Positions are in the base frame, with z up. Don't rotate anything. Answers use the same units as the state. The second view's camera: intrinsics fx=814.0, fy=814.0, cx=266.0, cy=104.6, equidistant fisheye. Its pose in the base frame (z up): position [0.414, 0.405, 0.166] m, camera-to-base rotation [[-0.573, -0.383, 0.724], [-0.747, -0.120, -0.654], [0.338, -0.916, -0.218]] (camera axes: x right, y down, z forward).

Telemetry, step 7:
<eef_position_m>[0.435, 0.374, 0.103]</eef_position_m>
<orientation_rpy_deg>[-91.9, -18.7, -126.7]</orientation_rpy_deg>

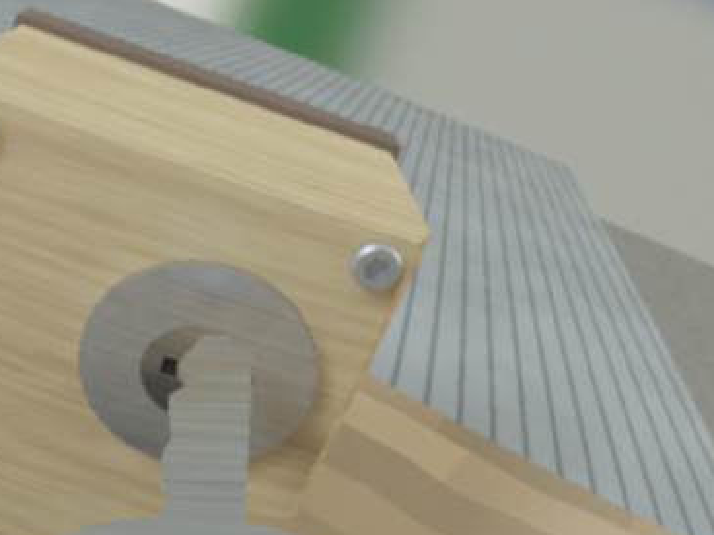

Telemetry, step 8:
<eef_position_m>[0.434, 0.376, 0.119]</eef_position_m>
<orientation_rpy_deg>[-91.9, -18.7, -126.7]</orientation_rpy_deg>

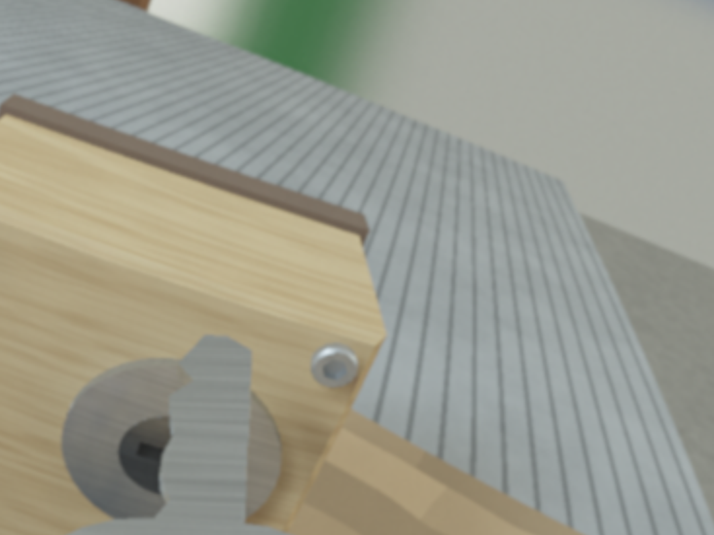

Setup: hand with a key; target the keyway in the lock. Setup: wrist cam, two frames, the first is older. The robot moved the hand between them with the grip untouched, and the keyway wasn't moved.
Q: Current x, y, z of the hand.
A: [0.434, 0.376, 0.119]
